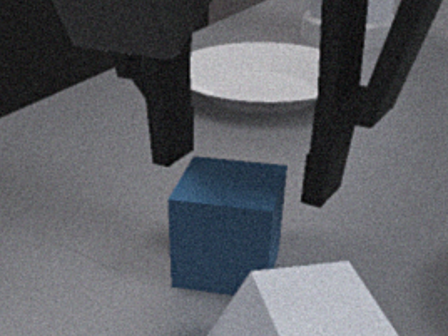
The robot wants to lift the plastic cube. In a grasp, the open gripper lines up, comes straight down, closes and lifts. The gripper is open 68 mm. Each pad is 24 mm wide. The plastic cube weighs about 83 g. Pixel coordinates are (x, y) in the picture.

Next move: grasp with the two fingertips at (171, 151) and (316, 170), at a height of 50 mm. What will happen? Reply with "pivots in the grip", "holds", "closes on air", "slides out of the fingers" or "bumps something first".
closes on air
